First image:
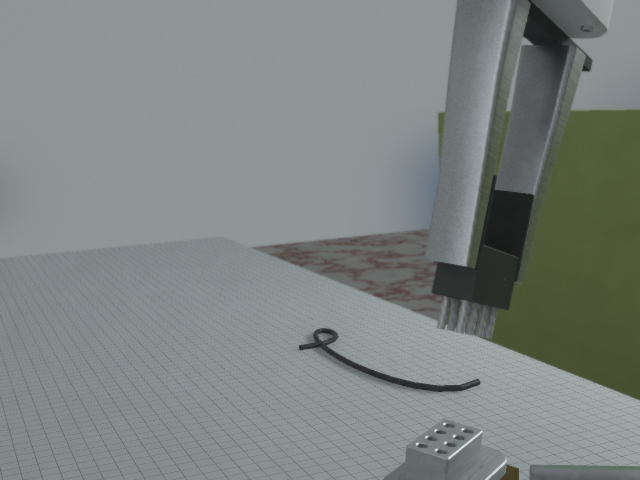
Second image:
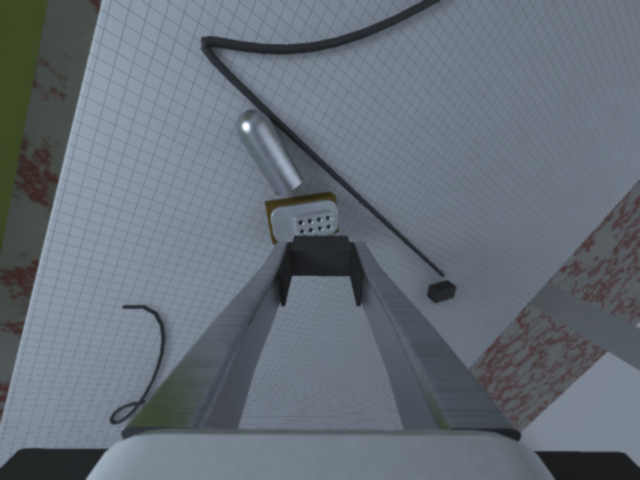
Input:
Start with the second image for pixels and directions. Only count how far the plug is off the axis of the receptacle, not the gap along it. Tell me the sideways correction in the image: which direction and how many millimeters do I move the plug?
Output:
Right, 7.3 mm

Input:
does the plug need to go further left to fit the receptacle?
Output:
no

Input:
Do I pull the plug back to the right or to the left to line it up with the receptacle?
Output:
right

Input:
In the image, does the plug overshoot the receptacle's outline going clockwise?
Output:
Yes.

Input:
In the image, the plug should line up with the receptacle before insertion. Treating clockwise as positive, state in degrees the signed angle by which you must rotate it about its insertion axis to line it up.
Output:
-5.5°

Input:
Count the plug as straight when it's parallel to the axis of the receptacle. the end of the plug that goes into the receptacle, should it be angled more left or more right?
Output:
left

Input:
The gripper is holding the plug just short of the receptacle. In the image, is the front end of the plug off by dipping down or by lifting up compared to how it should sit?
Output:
up

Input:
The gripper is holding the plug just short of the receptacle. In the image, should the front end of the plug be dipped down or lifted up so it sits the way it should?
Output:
down
